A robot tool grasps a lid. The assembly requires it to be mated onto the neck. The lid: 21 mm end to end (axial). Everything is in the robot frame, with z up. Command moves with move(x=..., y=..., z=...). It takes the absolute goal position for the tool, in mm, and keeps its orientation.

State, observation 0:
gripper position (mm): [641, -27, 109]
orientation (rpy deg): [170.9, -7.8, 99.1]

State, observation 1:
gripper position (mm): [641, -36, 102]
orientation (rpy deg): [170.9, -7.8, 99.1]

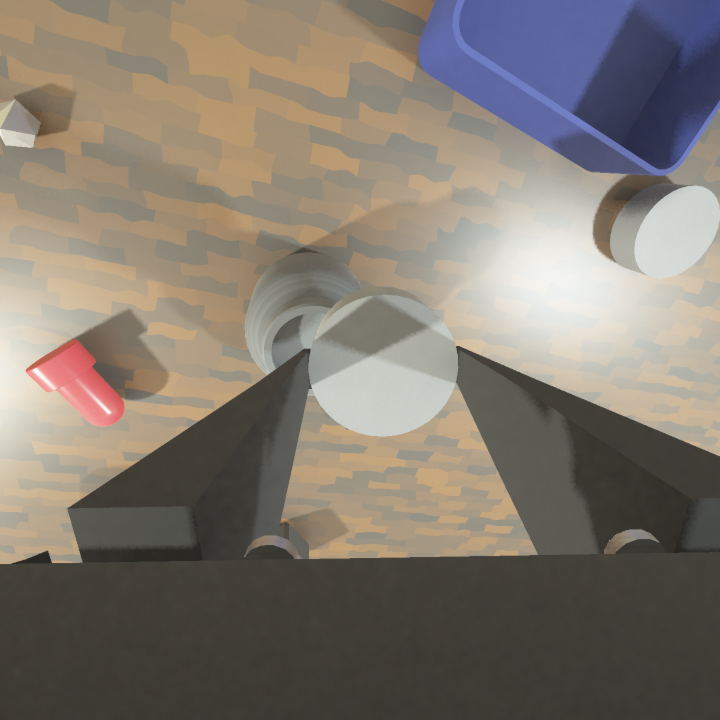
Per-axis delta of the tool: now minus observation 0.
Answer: [0, -9, -7]

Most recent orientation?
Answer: [170.9, -7.8, 99.1]
